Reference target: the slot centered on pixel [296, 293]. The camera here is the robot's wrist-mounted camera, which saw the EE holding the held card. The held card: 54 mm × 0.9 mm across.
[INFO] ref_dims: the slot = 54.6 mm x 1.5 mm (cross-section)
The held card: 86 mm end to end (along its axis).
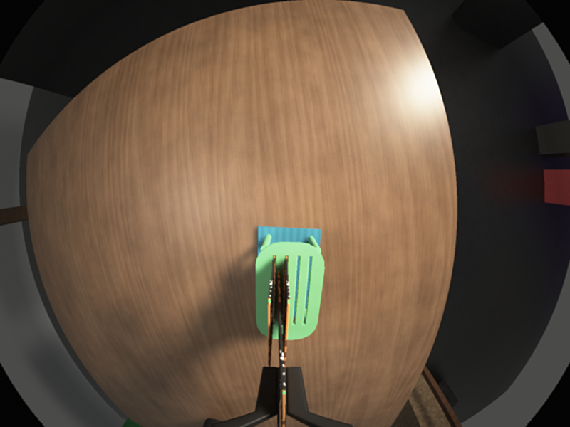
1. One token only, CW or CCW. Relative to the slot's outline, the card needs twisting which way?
CW
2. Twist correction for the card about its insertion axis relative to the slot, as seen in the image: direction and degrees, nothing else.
clockwise 1.8°
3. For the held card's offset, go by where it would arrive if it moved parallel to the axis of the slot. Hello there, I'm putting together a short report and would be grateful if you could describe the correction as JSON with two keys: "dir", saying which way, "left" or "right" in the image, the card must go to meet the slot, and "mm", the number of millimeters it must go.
{"dir": "right", "mm": 12.2}
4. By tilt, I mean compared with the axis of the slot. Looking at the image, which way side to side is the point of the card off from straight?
Left
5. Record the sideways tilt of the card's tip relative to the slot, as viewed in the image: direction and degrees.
Left, 2.0°
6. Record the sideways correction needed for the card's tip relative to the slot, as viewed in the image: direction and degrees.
Right, 2.0°
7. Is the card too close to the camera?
No.
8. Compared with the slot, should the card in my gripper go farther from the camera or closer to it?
It should go closer to the camera.
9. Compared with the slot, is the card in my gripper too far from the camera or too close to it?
It's too far from the camera.
